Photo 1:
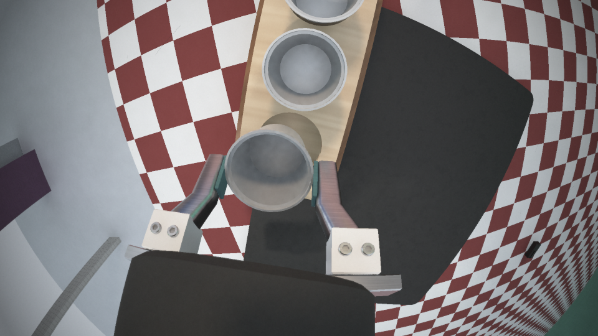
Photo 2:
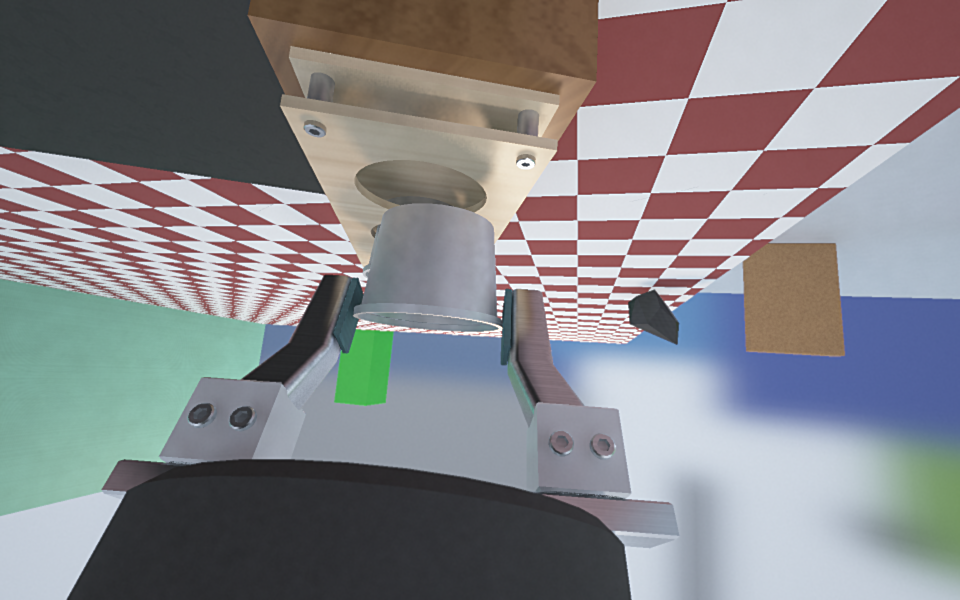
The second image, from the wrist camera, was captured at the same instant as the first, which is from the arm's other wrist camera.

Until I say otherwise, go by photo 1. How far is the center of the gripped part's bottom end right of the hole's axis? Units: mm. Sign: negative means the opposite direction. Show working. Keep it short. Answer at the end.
Leading end at (276,152), hole at (288,144)
Gap along the axis ≈ 9.8 mm
Pushed straight in, it lands at (278,146)
Its miss has a component of 9.5 px left
Scale that way ≈ 1.76 px/mm
Offset = 9.5 / 1.76 = 5.4 mm
Answer: -5.4
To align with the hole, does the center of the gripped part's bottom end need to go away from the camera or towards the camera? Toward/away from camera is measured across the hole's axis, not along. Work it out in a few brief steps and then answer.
Photo 1: leading end at (276,152), hole at (288,144)
Photo 2: leading end at (438,226), hole at (421,193)
Let g be the gap along the axis, d the offset away from photo 1's camera, and s the offset to the right in photo 1
s ≈ -5.4 mm
In photo 1 it looks 5.5 mm out along the axis: 0.33 g + 0.94 d + 0.06 s = 5.5
In photo 2 it looks 8.1 mm out along the axis: 0.92 g - 0.4 d - 0.04 s = 8.1
Solving: g = 9.8 mm, d = 2.8 mm
Answer: towards
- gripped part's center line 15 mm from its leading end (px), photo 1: (272,162)
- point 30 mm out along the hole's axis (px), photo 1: (283,165)
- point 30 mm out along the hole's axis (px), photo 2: (411,296)
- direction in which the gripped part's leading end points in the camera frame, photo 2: [0.07, -0.98, 0.17]
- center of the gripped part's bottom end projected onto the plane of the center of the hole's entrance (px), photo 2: (442,193)
